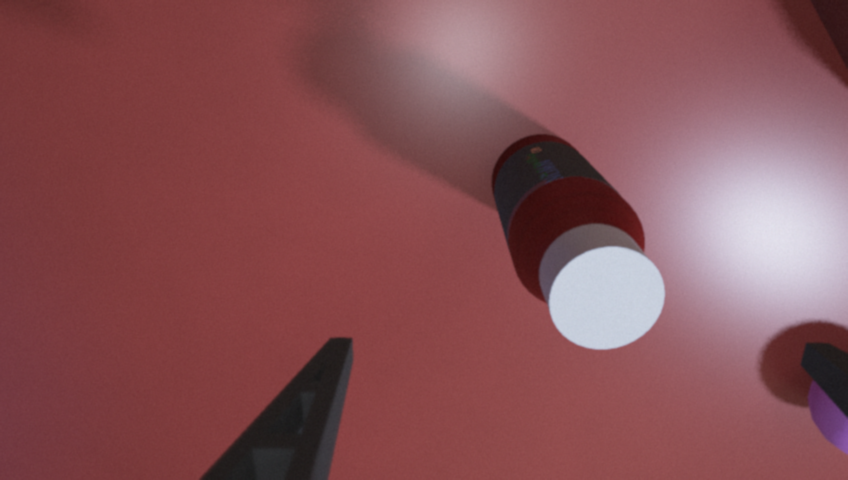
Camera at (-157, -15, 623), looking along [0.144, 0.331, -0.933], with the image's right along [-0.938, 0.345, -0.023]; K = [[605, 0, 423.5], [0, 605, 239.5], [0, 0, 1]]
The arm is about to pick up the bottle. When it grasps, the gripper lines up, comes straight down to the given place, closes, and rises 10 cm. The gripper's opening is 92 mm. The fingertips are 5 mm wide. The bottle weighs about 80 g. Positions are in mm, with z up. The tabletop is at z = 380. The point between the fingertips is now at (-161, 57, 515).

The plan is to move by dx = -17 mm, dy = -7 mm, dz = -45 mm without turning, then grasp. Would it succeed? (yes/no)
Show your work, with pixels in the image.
Open fingertips: (425, 220) and (772, 222)
Their height above the table: 90 mm
Way in: clear.
The fingers overlap it by 19 mm from their tips.
They meet a corner or a slope.
That's too steep for friction to hold.
Answer: no

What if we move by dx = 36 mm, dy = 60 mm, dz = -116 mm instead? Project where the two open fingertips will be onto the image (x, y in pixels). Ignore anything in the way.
(365, 345) and (582, 348)

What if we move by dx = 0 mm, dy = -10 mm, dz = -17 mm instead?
(346, 274) and (754, 278)

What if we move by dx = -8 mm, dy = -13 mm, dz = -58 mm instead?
(386, 196) and (710, 198)

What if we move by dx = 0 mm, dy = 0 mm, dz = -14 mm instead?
(361, 315) and (767, 319)

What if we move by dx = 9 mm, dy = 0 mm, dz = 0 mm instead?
(312, 361) and (756, 366)

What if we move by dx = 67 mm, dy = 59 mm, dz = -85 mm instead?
(280, 408) and (519, 411)
